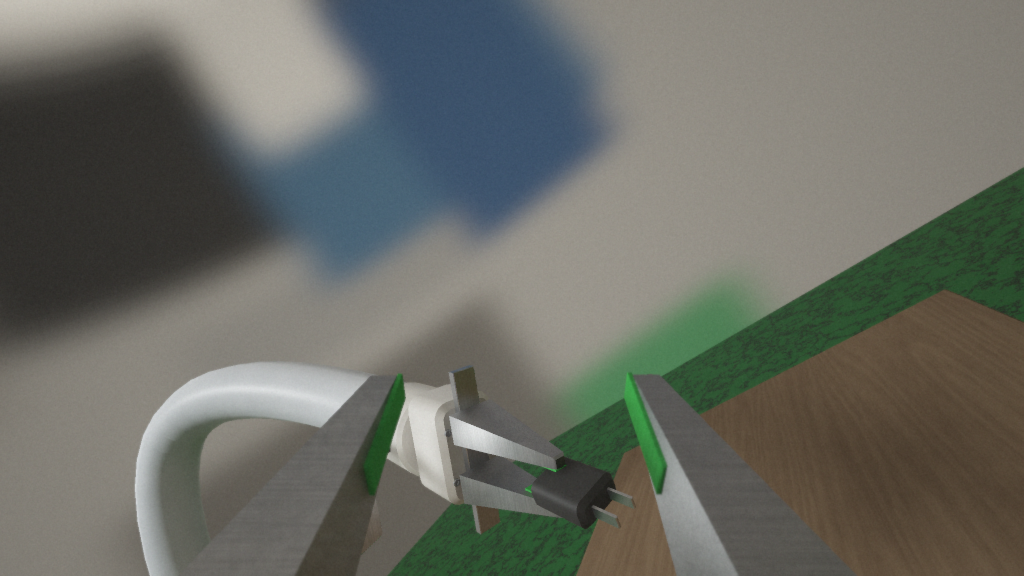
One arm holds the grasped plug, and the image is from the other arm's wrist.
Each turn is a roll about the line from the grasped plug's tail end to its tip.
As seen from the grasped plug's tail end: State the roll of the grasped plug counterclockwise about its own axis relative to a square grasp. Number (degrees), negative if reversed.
-16
